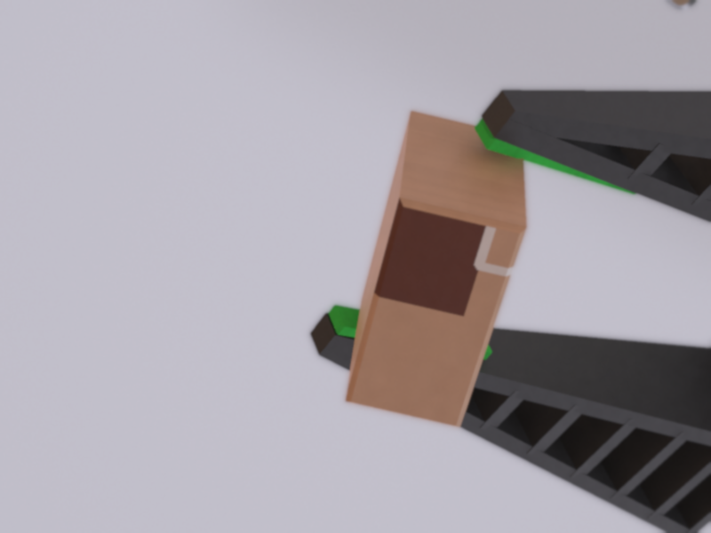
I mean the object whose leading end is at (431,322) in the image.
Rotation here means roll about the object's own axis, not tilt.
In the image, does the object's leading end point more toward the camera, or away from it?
toward
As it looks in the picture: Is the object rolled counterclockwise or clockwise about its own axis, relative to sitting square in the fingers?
counterclockwise
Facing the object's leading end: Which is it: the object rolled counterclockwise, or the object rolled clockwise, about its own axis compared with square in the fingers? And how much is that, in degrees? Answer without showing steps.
counterclockwise, 20 deg
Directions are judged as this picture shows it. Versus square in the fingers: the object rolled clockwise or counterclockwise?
counterclockwise
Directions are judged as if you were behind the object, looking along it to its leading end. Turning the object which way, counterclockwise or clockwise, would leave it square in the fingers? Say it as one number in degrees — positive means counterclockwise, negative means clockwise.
20
